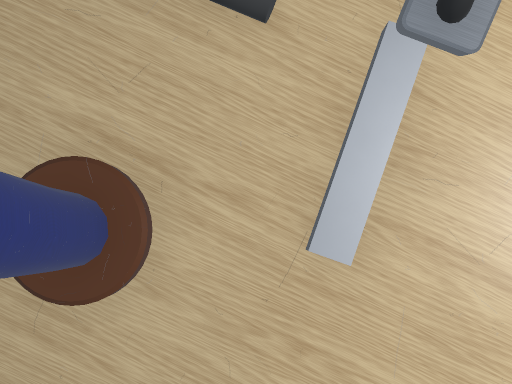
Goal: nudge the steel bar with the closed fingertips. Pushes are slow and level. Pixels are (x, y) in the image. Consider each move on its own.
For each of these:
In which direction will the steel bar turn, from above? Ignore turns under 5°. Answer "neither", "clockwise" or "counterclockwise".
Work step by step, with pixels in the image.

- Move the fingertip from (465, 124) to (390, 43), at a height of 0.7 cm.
Center of mass: (366, 144)
Looking along the push, its line passes 5.5 cm right of the center of mass.
Pushing on the right turns it counterclockwise.
Answer: counterclockwise

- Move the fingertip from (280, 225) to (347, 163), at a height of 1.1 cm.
Center of mass: (366, 144)
Looking along the push, its line passes 0.1 cm right of the center of mass.
The fingertip meets that side 62° from head-on, so it slides along it, and the force ends up right of the center of mass.
That turns it counterclockwise.
Answer: counterclockwise

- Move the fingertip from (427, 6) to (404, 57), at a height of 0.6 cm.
Center of mass: (366, 144)
The line of the push goes through the center of mass.
That leaves almost no lever to turn it.
Answer: neither

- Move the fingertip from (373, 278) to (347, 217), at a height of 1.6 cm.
Center of mass: (366, 144)
Looking along the push, its line passes 3.0 cm left of the center of mass.
Pushing on the left turns it clockwise.
Answer: clockwise

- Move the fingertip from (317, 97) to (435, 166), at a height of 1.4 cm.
Center of mass: (366, 144)
Looking along the push, its line passes 0.9 cm left of the center of mass.
Pushing on the left turns it clockwise.
Answer: clockwise

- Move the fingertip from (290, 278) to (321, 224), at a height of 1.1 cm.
Center of mass: (366, 144)
The line of the push goes through the center of mass.
That leaves almost no lever to turn it.
Answer: neither
